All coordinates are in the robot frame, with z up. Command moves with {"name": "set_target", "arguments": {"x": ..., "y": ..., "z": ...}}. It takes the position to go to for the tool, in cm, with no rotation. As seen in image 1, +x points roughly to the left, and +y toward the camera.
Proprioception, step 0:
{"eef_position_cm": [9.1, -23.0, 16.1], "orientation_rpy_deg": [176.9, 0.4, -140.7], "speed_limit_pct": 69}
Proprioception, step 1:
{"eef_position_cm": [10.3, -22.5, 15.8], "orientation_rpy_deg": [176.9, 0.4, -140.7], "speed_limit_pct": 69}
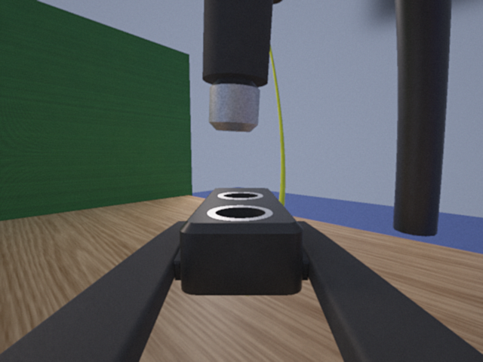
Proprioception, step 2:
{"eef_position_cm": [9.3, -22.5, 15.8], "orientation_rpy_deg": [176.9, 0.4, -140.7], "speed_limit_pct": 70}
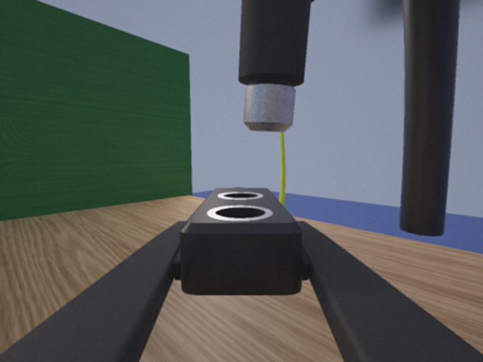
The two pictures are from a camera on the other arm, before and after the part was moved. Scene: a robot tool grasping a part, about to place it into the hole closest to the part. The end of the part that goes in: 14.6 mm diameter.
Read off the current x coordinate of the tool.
9.3

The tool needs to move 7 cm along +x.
{"name": "set_target", "arguments": {"x": 16.3, "y": -22.5, "z": 15.8}}

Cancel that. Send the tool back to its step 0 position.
{"name": "set_target", "arguments": {"x": 9.1, "y": -23.0, "z": 16.1}}

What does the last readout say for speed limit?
70%
